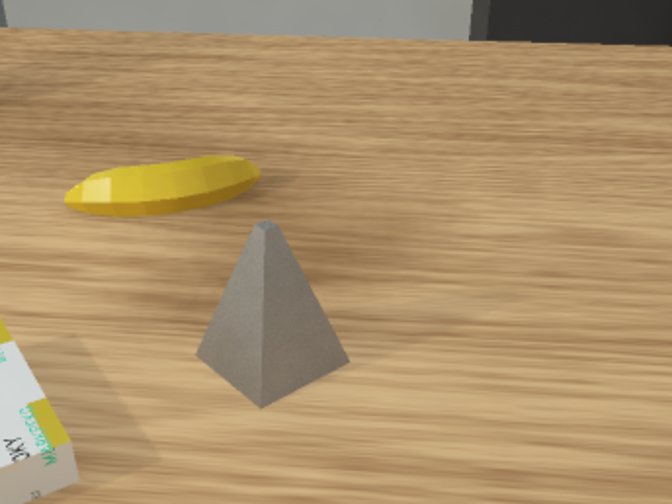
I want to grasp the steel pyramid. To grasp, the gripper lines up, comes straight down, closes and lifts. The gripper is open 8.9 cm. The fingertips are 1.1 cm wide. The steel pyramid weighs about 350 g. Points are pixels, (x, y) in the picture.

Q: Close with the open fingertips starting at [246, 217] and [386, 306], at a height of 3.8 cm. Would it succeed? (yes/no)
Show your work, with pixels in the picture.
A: Way in: clear.
Between the pads: nothing. They close 0.5 cm to the side of it.
Answer: no
